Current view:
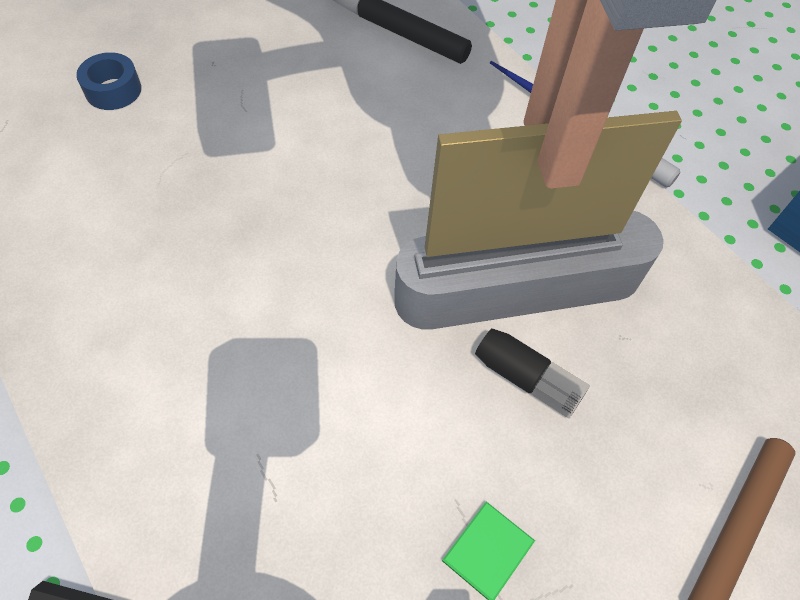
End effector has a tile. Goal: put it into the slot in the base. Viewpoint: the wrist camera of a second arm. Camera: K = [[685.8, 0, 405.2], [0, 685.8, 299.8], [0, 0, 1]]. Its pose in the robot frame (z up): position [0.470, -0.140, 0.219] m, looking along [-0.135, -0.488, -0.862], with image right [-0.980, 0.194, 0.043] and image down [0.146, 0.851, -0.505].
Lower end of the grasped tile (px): (524, 240)
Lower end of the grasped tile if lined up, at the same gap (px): (523, 240)
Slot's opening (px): (520, 248)
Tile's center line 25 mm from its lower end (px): (540, 192)
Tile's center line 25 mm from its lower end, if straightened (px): (540, 192)
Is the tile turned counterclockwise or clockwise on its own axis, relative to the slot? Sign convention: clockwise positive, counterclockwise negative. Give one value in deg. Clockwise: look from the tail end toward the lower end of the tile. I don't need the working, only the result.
1
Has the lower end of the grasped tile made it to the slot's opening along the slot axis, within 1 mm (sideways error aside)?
No
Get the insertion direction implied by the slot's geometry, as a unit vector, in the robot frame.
[0.00, 0.00, -1.00]
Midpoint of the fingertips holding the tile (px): (551, 151)
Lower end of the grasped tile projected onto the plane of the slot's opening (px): (521, 248)
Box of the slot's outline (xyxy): [421, 230, 616, 268]
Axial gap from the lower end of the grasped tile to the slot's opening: 5.0 mm
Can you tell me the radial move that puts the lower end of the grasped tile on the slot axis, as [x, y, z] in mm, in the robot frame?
[0.3, -0.1, 0.0]
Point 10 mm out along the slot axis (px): (526, 231)
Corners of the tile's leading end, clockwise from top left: (424, 247), (617, 224), (621, 233), (426, 257)
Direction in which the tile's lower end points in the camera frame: [-0.05, 0.50, 0.86]
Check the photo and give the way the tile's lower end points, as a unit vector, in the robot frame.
[0.00, -0.01, -1.00]
